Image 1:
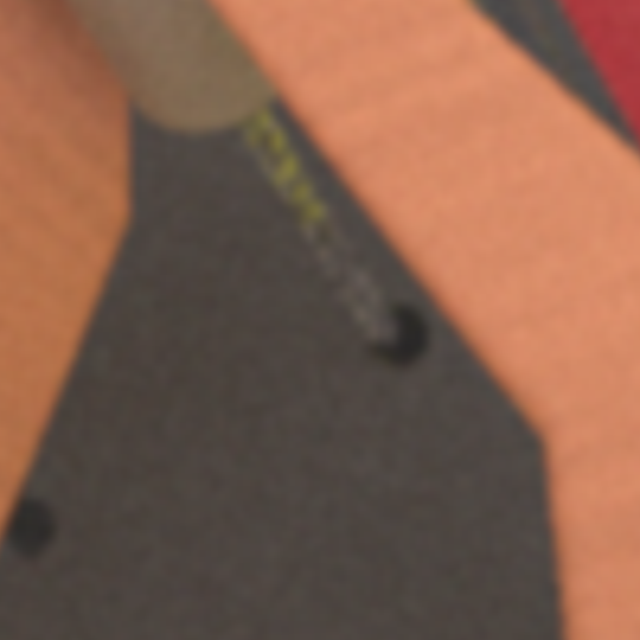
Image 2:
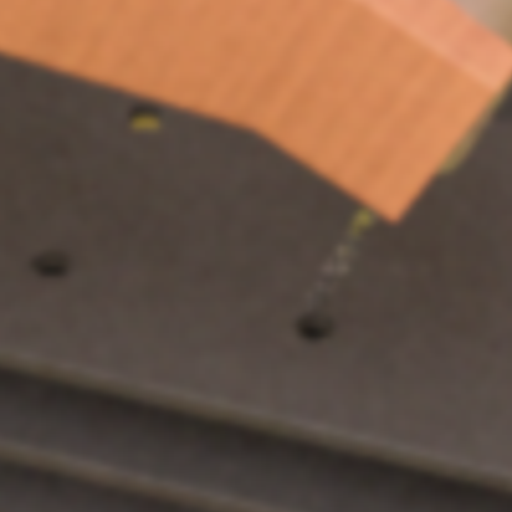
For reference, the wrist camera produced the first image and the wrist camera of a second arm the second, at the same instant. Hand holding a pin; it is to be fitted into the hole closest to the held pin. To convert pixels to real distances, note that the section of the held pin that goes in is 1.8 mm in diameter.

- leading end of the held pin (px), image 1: (391, 345)
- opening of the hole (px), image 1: (397, 335)
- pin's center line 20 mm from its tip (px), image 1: (308, 209)
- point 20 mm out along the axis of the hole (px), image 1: (277, 318)
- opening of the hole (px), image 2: (314, 325)
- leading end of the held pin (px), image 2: (309, 313)
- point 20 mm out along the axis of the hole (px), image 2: (326, 186)
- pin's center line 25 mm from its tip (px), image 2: (376, 200)
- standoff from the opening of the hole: 1 mm
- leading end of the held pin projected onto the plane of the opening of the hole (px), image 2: (308, 323)
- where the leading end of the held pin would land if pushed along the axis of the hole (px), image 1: (399, 346)
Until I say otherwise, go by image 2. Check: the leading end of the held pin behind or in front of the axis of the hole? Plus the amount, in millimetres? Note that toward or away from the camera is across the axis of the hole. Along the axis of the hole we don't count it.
0 mm
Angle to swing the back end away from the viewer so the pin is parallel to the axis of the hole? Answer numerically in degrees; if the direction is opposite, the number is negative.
19
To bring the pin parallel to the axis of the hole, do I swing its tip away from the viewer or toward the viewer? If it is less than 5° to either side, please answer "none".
toward
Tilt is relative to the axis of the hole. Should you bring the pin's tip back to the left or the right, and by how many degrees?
The right, 14°
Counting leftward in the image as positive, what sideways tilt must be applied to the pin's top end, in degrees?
14°
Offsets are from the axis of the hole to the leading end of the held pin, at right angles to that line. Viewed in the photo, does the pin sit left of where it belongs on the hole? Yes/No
Yes
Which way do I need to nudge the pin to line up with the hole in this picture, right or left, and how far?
Right, 1 mm
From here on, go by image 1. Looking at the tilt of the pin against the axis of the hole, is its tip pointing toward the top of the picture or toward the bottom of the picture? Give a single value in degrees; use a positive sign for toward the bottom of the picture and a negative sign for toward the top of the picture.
23
